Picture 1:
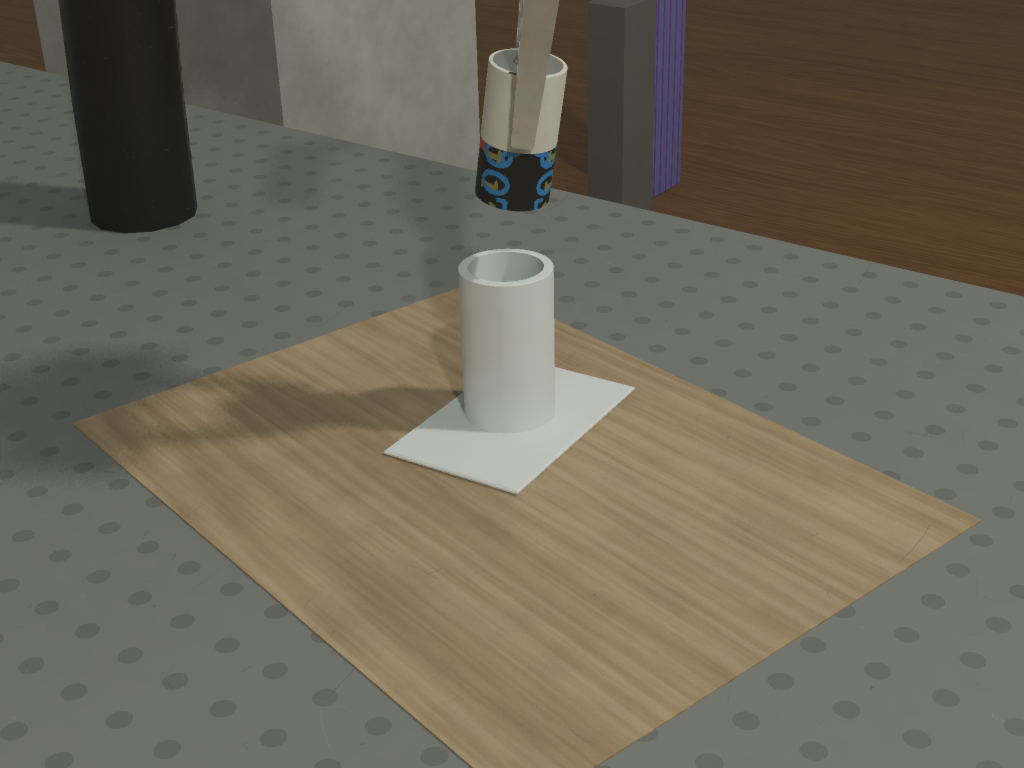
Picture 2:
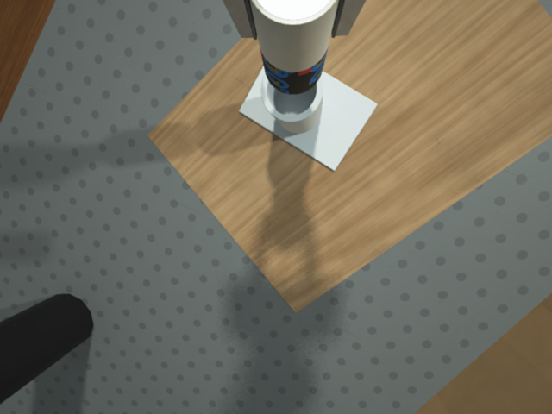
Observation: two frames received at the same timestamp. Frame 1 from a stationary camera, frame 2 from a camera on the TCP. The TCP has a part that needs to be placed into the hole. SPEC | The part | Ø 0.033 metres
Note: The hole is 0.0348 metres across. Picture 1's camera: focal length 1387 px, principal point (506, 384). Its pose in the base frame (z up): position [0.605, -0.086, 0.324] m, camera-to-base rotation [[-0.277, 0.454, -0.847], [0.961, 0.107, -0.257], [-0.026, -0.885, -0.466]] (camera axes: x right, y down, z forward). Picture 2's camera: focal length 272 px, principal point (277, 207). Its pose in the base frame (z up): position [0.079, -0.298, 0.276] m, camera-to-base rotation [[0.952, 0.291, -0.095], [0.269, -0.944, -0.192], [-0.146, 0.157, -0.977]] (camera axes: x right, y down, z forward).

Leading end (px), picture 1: (512, 195)
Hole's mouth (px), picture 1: (505, 266)
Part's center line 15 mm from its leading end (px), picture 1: (515, 163)
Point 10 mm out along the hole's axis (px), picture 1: (505, 246)
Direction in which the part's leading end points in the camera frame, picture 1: [-0.11, 0.83, 0.54]
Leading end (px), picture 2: (293, 65)
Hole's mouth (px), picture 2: (291, 89)
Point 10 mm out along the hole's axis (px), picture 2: (290, 85)
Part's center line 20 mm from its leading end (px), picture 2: (293, 44)
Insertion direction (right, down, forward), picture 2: [0.15, -0.16, 0.98]
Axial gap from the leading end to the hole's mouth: 36 mm
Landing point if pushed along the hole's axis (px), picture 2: (298, 83)
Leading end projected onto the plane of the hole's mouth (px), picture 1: (513, 270)
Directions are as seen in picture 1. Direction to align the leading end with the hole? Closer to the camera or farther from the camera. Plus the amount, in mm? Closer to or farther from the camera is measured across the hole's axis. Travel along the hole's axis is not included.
5 mm farther
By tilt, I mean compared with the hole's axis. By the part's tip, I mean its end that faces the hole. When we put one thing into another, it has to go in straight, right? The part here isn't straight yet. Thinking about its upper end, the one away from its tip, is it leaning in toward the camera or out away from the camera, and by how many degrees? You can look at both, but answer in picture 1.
In toward the camera, 5 degrees.
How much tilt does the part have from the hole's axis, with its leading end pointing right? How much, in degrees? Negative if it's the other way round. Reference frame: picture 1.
-8
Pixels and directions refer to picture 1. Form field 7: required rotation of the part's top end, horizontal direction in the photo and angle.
Left, 8°
